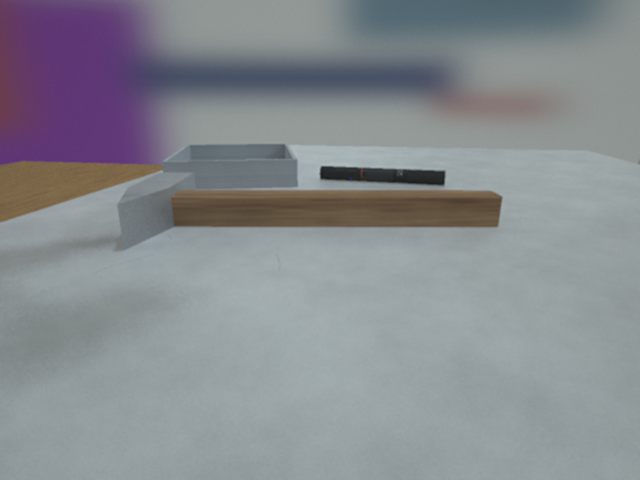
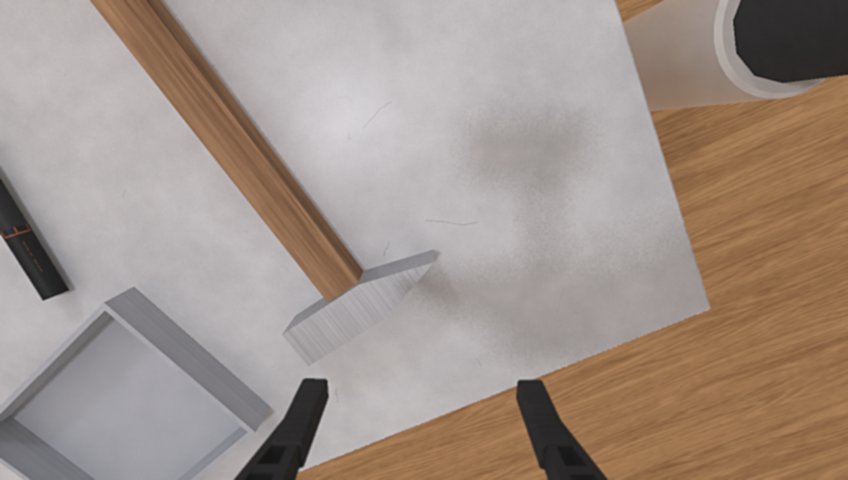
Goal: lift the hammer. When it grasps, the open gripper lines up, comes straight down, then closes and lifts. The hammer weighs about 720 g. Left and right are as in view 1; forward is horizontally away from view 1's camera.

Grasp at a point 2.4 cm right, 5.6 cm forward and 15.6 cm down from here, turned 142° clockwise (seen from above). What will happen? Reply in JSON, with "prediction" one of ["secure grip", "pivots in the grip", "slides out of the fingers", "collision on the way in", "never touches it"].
{"prediction": "secure grip"}
